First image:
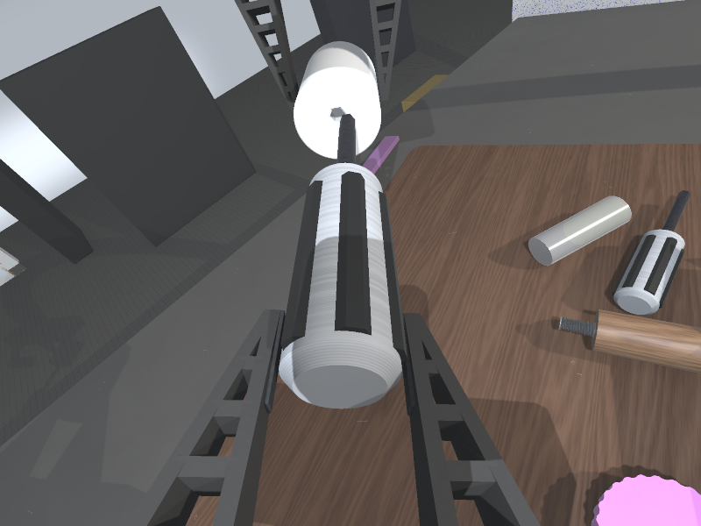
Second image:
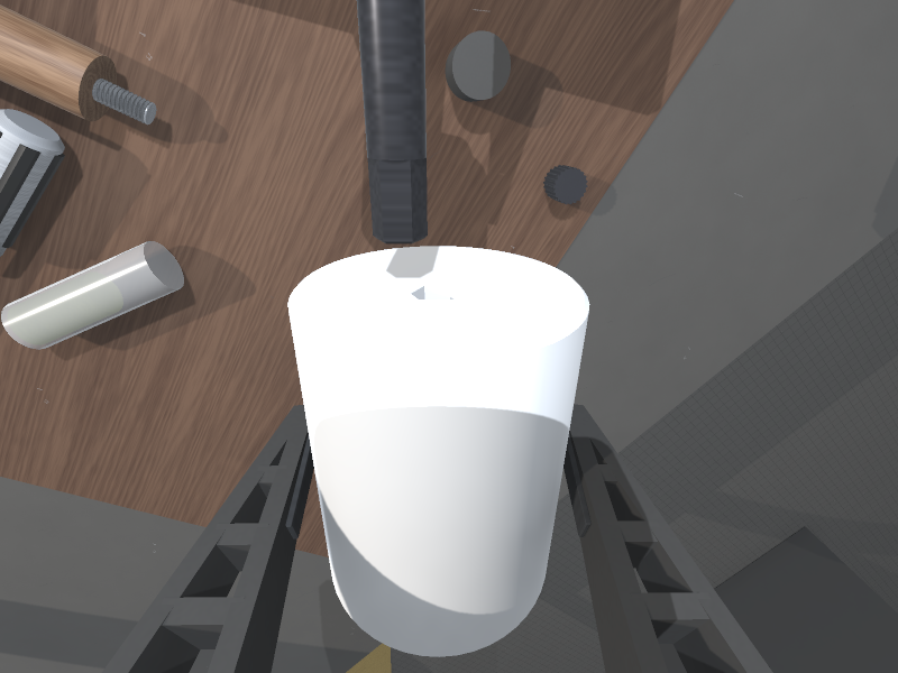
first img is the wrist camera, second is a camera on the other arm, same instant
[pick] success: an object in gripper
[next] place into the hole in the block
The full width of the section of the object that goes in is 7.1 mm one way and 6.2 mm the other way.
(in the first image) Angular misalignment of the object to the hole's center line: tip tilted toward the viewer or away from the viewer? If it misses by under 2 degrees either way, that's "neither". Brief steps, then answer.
Tip at [347, 120]
50 mm back along its center line: [345, 180]
If it were straight, that would be at [345, 180]
The difference has a component of 0.3 px away from the viewer
At about 2.53 px/mm, that's 0.3 / 2.53 = 0.1 mm
Its tail end leans asin(0.1 / 50) = 0° that way
=> neither
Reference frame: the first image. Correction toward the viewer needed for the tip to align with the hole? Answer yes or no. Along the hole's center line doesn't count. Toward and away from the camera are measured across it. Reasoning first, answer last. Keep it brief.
The first image: tip at [347, 120], hole at [337, 116]
The second image: tip at [400, 238], hole at [437, 288]
Let g be the gap along the axis, d the offset away from the first image's camera, and s the offset to the right in the first image
s ≈ 4.6 mm
In the first image it looks 1.2 mm out along the axis: 0.37 g + 0.93 d - 0.03 s = 1.2
In the second image it looks 6.5 mm out along the axis: 0.93 g + 0.35 d + 0.09 s = 6.5
Solving: g = 7.1 mm, d = -1.4 mm
=> No
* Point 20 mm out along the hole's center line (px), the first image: [335, 135]
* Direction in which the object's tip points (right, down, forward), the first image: [0.01, -0.70, 0.72]
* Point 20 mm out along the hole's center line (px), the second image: [437, 130]
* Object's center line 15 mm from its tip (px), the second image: [395, 111]
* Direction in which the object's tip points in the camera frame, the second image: [-0.01, 0.90, 0.44]
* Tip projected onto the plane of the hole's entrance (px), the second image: [402, 288]
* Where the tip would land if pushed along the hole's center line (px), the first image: [347, 114]
